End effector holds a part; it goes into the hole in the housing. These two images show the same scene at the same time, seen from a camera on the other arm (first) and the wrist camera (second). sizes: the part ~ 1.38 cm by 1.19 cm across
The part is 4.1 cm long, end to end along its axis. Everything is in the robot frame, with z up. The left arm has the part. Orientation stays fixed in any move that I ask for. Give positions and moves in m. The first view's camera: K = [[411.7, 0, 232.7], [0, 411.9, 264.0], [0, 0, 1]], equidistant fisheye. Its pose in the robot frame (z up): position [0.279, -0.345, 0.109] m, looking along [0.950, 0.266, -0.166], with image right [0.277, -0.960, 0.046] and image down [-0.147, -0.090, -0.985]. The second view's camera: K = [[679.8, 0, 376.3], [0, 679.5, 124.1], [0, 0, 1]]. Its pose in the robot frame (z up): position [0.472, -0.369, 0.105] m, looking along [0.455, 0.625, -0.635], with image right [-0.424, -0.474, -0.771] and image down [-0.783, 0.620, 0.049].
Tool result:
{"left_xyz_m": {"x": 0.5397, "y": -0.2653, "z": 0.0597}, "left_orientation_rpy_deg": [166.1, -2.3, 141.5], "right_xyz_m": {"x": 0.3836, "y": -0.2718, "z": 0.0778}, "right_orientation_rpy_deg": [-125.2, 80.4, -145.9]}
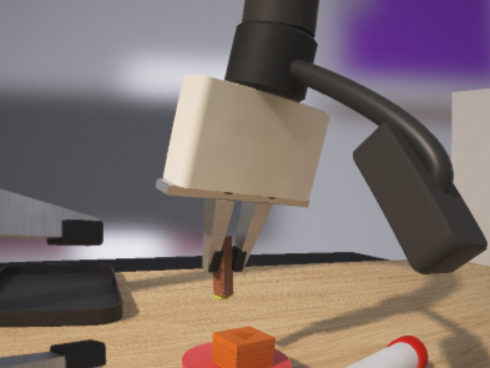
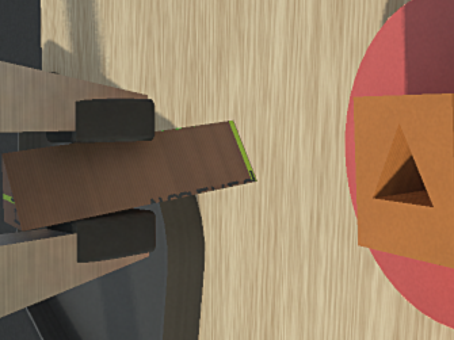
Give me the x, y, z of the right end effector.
{"x": 0.3836, "y": -0.2718, "z": 0.0778}

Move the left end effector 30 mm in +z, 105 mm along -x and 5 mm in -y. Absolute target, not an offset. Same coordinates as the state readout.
{"x": 0.4347, "y": -0.2703, "z": 0.0897}

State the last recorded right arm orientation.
[-125.2, 80.4, -145.9]
